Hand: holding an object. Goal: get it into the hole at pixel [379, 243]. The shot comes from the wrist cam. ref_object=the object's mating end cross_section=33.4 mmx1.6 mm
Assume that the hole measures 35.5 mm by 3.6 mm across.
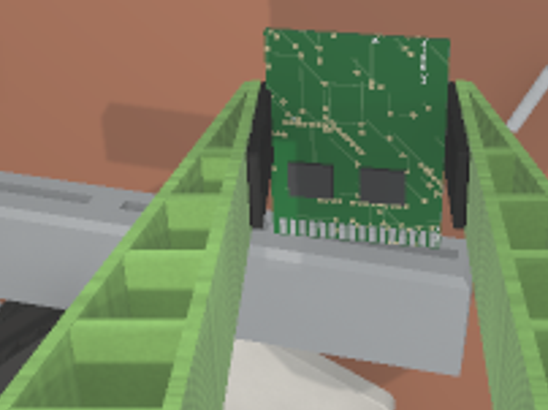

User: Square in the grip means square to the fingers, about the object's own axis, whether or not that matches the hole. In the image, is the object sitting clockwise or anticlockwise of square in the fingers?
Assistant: clockwise

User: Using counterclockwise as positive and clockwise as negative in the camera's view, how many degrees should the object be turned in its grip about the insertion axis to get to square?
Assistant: +9°

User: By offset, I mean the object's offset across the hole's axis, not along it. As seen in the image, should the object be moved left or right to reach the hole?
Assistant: Right

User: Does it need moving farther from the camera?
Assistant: Yes.

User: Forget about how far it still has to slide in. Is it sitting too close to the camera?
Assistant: Yes

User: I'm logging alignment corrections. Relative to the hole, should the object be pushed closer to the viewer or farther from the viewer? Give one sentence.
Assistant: It should be pushed farther from the viewer.

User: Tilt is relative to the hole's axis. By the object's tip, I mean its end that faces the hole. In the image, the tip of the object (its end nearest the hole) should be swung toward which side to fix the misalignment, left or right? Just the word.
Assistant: left
